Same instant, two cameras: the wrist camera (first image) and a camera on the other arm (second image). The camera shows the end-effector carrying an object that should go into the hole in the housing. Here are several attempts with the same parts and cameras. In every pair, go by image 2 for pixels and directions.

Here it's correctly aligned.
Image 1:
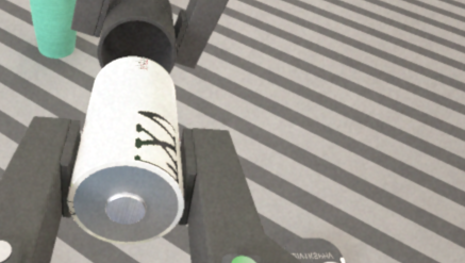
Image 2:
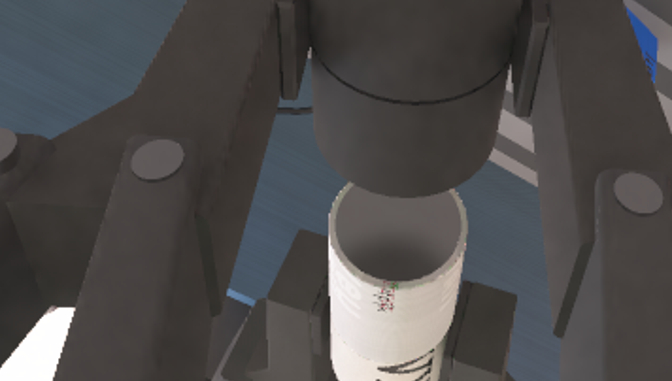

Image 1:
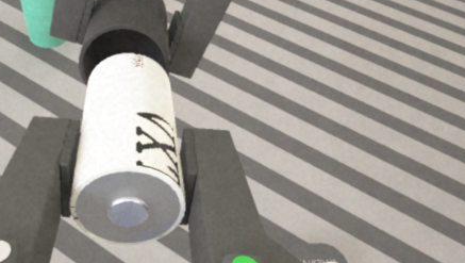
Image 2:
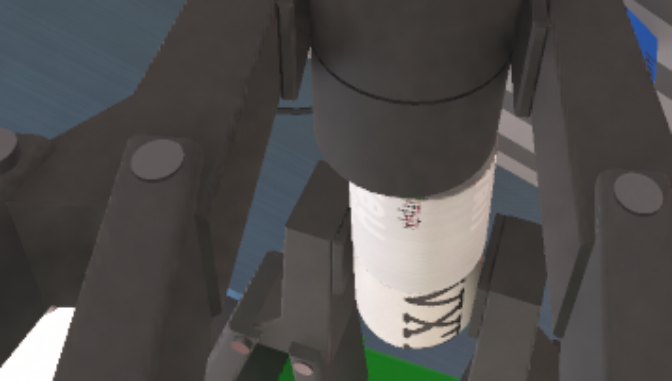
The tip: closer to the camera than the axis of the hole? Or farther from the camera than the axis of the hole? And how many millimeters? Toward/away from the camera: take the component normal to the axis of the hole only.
3.2 mm farther
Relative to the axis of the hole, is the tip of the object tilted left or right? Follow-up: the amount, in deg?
2° left
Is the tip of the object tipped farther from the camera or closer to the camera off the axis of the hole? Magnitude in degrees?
0°
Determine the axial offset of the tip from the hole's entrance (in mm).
7.3
